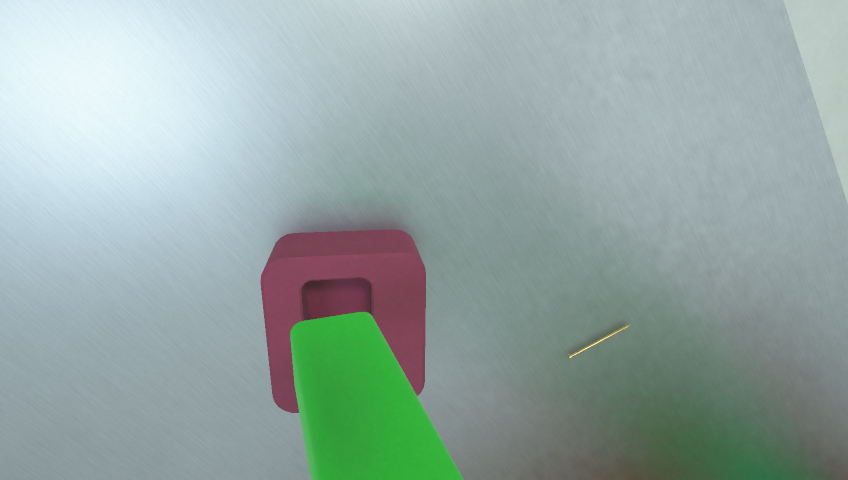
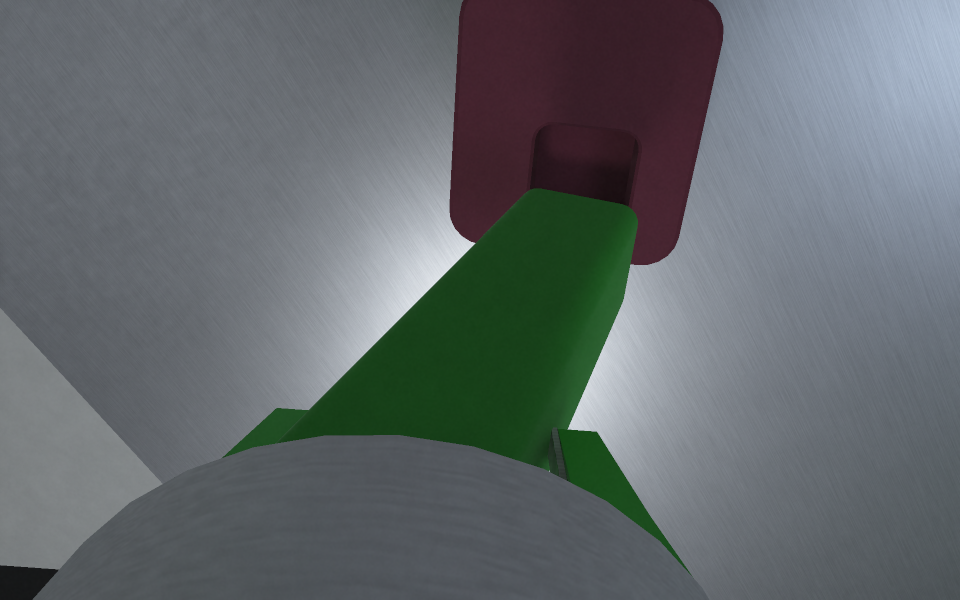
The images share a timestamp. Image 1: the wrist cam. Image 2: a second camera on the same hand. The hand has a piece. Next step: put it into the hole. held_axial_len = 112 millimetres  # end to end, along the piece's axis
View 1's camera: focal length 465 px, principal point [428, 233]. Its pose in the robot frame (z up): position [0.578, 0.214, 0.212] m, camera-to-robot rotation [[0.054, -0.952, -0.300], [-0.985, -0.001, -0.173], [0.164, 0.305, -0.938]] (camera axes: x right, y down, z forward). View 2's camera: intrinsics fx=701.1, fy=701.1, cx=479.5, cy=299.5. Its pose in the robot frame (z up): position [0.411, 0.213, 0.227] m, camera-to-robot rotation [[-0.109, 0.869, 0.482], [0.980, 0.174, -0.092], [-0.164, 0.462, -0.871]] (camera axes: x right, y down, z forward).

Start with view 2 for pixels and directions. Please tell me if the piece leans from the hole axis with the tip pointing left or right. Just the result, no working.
Right

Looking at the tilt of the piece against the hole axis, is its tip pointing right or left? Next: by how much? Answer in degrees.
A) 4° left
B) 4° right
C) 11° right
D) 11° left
C

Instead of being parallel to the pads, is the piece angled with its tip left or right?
Right

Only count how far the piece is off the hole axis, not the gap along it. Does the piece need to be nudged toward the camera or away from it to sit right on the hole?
Toward it

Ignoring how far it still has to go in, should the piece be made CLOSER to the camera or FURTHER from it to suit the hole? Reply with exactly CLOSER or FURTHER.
CLOSER

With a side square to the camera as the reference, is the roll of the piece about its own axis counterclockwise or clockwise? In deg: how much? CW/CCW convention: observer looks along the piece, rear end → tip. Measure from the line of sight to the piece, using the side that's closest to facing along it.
Counterclockwise, 23°
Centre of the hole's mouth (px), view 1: [337, 311]
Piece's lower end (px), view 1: [334, 353]
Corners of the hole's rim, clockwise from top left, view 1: [300, 282], [371, 278], [372, 338], [305, 343]
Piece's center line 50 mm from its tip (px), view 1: [367, 449]
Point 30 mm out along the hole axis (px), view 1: [336, 346]
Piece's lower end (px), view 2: [572, 251]
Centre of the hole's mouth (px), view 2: [581, 179]
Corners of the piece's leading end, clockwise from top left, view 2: [522, 185], [641, 207], [620, 315], [512, 289]
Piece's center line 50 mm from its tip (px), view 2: [509, 346]
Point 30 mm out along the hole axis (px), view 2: [577, 214]
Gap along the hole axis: 42.8 mm
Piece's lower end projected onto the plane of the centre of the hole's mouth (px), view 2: [579, 195]
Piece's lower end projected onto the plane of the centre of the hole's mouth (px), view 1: [337, 301]
